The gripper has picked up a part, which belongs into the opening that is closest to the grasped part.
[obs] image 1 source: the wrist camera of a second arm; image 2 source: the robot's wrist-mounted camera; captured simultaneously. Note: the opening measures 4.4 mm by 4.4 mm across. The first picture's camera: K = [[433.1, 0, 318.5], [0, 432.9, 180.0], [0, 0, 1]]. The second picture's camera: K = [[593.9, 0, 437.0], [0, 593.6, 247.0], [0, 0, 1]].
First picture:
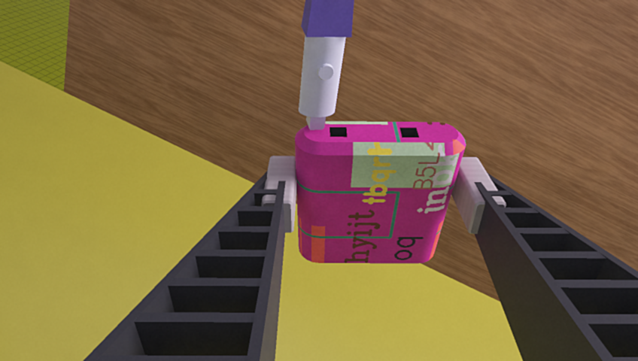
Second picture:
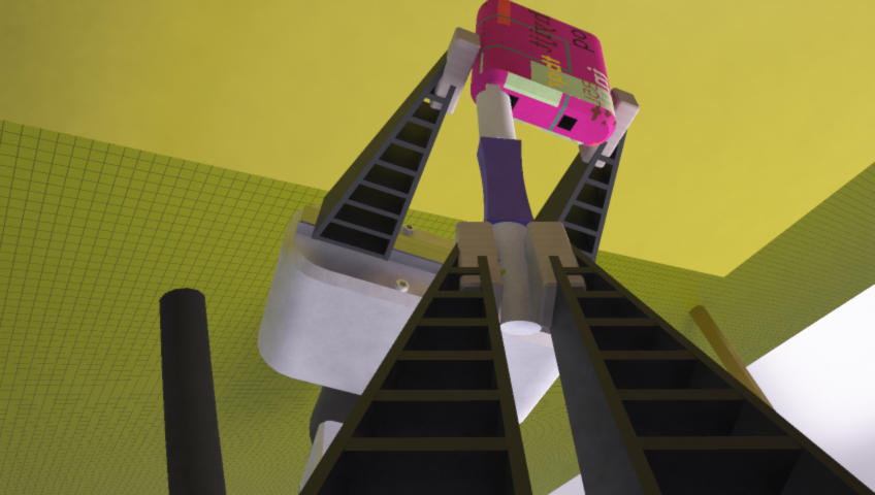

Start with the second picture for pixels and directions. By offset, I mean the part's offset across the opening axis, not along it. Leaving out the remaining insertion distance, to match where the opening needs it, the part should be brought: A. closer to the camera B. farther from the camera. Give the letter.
B

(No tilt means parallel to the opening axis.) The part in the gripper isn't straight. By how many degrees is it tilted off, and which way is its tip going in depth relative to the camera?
2°, tip toward the camera

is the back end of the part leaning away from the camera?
yes

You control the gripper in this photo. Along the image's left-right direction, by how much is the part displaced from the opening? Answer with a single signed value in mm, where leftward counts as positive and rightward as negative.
+4.7 mm

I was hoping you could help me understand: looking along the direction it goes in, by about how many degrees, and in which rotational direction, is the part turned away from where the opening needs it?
13° counterclockwise

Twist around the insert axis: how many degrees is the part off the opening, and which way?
13°, counterclockwise

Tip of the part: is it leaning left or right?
Left.

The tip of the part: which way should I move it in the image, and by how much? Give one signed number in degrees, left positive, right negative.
-5°
